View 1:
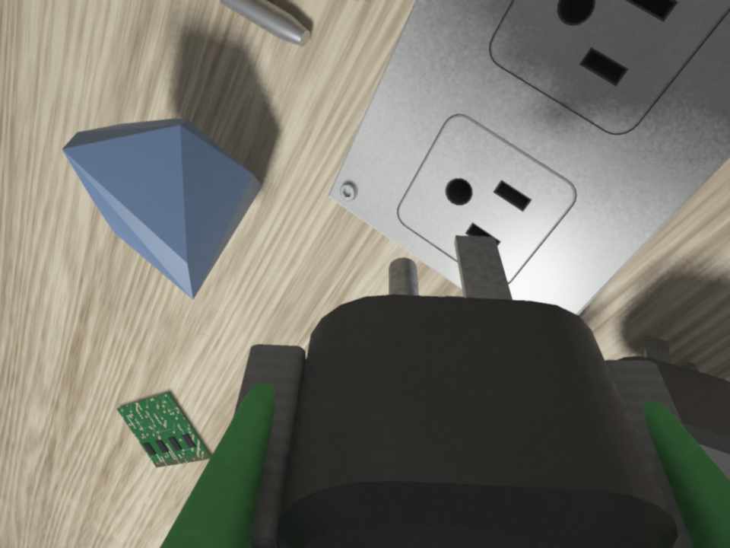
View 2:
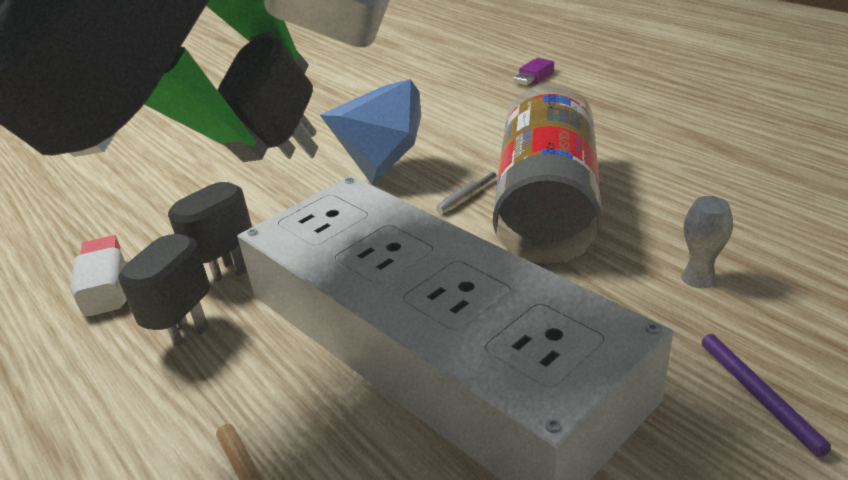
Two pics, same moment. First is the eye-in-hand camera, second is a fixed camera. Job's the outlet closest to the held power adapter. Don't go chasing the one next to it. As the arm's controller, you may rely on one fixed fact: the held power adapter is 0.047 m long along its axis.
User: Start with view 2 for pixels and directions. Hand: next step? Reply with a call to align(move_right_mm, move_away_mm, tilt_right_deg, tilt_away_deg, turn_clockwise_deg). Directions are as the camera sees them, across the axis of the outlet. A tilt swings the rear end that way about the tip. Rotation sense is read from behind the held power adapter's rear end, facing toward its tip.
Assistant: align(0.1, 4.1, 23, 14, 22)
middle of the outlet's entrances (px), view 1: [479, 205]
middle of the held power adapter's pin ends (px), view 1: [437, 268]
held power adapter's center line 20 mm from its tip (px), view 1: [448, 357]
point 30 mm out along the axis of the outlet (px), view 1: [439, 250]
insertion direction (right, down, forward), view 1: [0.43, -0.40, 0.81]
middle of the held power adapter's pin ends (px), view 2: [308, 144]
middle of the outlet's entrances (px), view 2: [322, 218]
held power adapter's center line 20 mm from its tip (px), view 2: [283, 114]
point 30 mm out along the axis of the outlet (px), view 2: [312, 164]
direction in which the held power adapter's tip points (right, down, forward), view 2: [0.40, 0.53, 0.74]
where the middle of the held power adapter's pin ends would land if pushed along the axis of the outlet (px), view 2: [323, 223]
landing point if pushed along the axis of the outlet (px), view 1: [494, 199]
